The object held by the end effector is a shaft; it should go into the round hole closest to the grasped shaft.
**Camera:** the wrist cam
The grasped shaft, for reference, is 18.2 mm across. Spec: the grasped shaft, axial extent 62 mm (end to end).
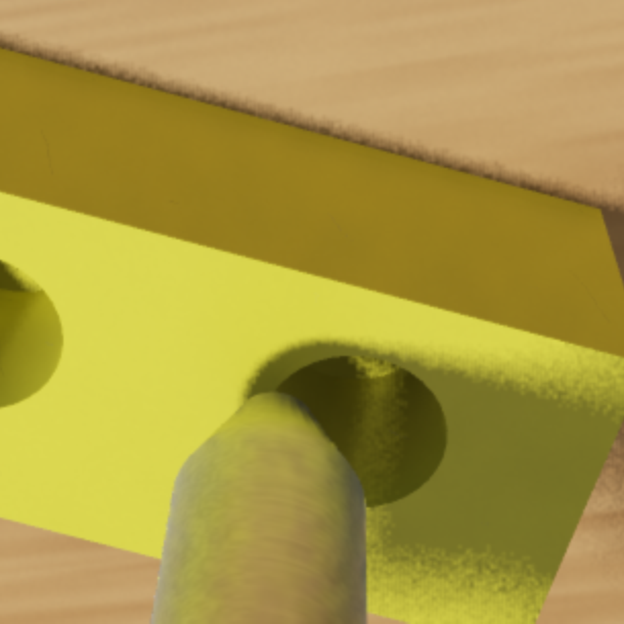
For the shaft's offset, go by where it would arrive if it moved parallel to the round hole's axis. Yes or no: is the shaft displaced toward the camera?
Yes

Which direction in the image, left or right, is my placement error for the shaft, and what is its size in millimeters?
Left, 8.1 mm

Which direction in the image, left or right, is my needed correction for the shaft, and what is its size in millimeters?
Right, 8.1 mm
